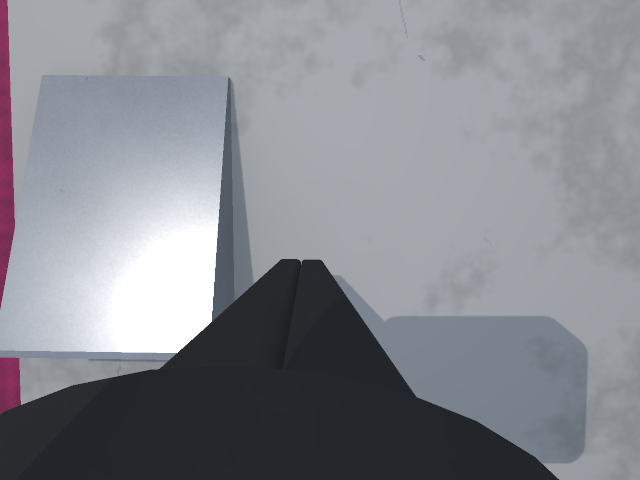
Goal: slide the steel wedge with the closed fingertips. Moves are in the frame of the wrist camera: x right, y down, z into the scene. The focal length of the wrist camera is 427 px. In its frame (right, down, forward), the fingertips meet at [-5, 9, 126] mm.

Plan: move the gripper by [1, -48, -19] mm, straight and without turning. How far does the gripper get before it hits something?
All the way

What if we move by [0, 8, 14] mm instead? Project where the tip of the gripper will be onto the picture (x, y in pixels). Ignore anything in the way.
[303, 291]
